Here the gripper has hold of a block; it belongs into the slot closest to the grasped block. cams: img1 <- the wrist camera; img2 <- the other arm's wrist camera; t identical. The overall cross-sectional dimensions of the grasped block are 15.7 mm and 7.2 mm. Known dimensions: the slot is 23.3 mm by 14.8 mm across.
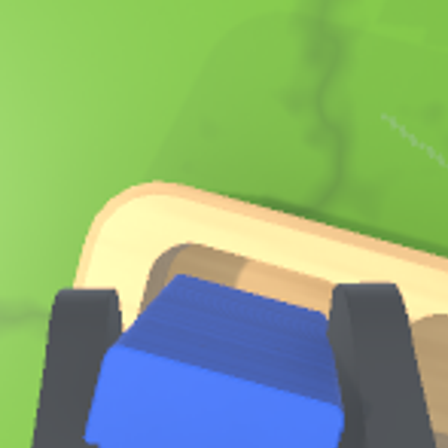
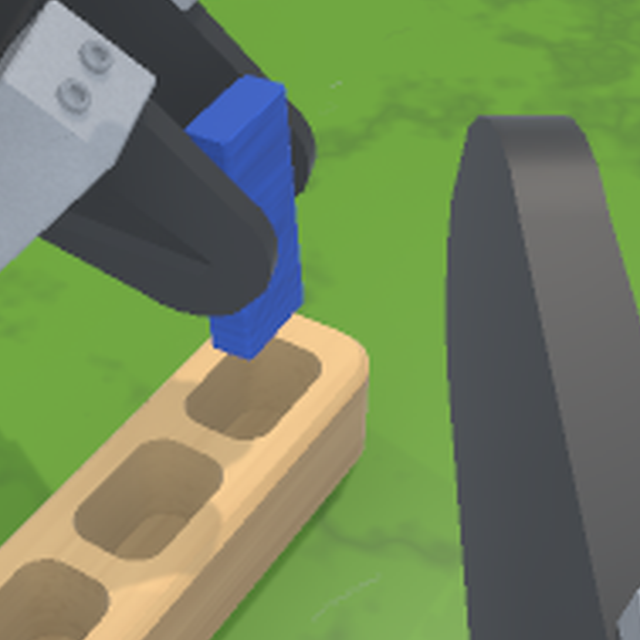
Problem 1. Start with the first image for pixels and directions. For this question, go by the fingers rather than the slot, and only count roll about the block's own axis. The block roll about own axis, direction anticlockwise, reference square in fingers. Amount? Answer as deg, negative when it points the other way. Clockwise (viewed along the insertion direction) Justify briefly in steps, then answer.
Across its tip, its midline runs from (164, 306) to (320, 349)
Square in the fingers, that would run from (161, 328) to (323, 327)
So it's rolled about 16° clockwise
Answer: -16
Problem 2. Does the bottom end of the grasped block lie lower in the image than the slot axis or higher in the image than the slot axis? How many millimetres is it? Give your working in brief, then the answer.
Tip at (242, 328), slot at (243, 326)
Gap along the axis ≈ 13.5 mm
Pushed straight in, it lands at (250, 318)
Its miss has a component of 8.1 px toward the top of the picture
Scale that way ≈ 9.11 px/mm
Offset = 8.1 / 9.11 = 0.9 mm
Answer: Higher, 0.9 mm
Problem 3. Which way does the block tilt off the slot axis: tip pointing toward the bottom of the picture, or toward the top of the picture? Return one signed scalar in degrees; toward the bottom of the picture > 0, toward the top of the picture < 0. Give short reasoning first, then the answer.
Tip at (242, 328)
30 mm back along its center line: (221, 399)
If it were straight, that would be at (211, 362)
The difference has a component of 37.3 px toward the bottom of the picture
At about 14.06 px/mm, that's 37.3 / 14.06 = 2.7 mm
Its back end leans asin(2.7 / 30) = 5° that way, so its tip points toward the top of the picture
Answer: -5
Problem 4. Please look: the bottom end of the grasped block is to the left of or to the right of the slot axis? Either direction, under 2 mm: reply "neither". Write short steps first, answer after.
Tip at (242, 328), slot at (243, 326)
Gap along the axis ≈ 13.5 mm
Pushed straight in, it lands at (250, 318)
Its miss has a component of 7.4 px to the right
Scale that way ≈ 9.11 px/mm
Offset = 7.4 / 9.11 = 0.8 mm
Answer: neither
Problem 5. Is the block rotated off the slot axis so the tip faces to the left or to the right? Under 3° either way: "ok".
ok
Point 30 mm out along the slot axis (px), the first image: (218, 354)
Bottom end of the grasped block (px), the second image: (258, 323)
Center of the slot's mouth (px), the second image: (254, 385)
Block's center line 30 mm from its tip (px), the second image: (240, 158)
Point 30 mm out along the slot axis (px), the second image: (255, 231)
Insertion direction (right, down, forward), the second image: [0.03, 0.79, 0.61]
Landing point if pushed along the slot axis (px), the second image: (258, 390)
